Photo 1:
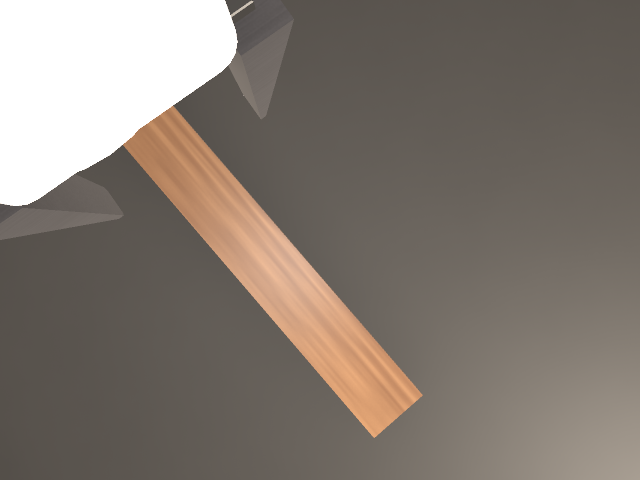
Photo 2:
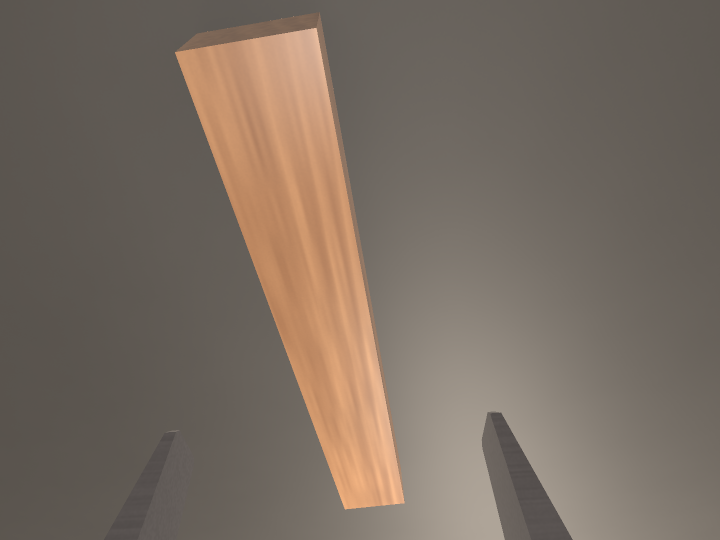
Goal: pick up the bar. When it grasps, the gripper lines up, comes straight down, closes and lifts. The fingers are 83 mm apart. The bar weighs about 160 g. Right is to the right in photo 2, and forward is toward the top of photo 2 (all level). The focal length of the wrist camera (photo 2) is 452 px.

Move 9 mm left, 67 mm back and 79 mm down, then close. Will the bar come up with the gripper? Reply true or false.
true

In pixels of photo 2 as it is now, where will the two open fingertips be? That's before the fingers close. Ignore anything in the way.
(241, 374) and (404, 364)
